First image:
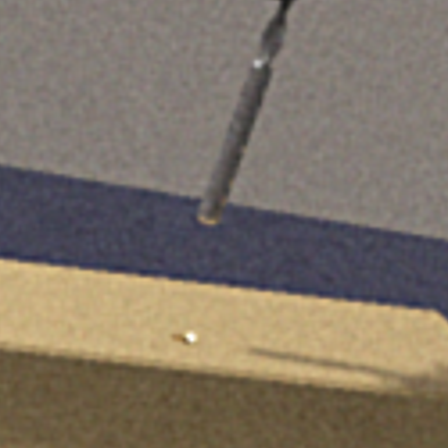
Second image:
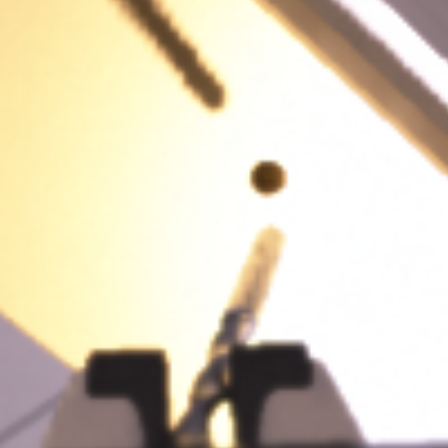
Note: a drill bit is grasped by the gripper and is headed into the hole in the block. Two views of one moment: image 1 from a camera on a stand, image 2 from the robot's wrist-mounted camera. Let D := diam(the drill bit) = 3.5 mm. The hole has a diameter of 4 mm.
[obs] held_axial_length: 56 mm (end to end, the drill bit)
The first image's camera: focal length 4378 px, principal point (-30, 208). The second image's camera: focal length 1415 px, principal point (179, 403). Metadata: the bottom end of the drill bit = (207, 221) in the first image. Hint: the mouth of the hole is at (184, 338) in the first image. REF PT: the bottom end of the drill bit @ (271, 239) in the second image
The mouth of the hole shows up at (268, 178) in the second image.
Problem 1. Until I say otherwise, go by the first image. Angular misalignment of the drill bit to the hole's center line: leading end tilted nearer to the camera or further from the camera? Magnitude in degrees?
Nearer, 4°
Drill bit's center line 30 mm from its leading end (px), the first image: (274, 33)
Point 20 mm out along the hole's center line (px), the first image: (208, 211)
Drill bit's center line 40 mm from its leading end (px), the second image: (211, 393)
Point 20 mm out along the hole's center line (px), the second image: (272, 247)
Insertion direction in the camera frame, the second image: [0.03, -0.49, 0.87]
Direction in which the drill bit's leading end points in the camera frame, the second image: [0.17, -0.40, 0.90]
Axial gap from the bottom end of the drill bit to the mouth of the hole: 18.5 mm
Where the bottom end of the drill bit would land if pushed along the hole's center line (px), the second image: (267, 177)
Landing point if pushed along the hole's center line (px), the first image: (185, 338)

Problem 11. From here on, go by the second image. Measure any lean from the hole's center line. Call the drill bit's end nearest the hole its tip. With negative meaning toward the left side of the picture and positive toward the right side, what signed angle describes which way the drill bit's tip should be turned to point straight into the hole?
-8°

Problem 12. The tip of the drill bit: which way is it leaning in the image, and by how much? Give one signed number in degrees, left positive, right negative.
-8°
